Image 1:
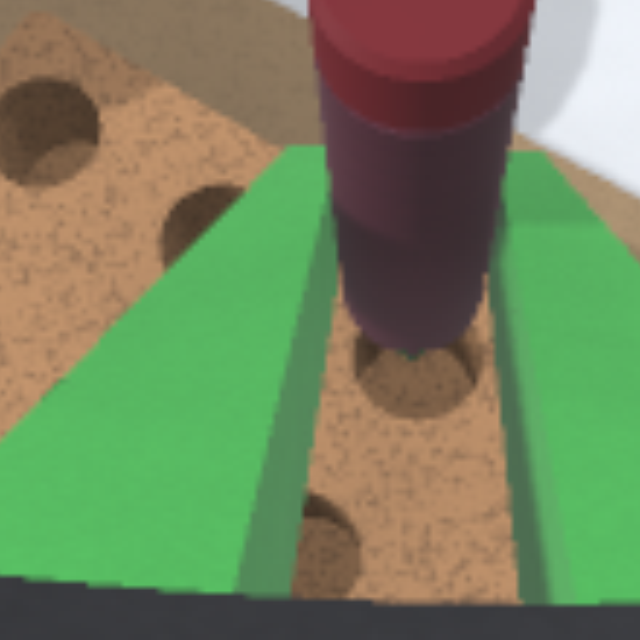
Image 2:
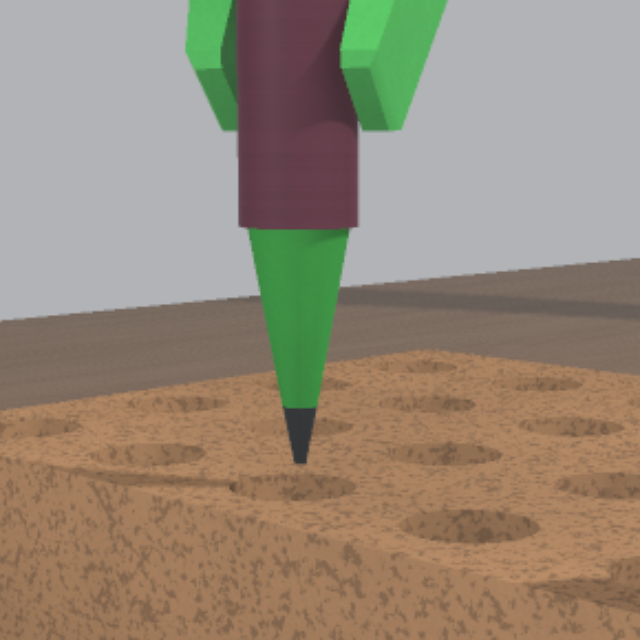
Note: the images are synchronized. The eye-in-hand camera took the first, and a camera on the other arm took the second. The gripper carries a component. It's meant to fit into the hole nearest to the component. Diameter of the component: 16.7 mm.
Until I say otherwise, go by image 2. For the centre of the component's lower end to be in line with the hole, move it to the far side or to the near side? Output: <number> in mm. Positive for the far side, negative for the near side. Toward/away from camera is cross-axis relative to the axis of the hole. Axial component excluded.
-0.1
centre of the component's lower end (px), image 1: (411,354)
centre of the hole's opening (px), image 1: (417,357)
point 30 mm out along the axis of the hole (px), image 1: (420,298)
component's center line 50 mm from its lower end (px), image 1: (414,242)
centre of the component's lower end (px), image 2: (300,463)
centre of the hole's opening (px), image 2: (293,486)
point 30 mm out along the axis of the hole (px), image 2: (291,276)
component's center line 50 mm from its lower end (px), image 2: (298,106)
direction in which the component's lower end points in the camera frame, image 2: [0.00, 0.98, 0.19]
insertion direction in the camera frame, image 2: [0.00, 0.98, 0.19]
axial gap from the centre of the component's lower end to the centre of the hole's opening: 3.3 mm
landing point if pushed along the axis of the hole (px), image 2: (300,486)
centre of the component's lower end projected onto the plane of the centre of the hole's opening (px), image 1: (410,360)
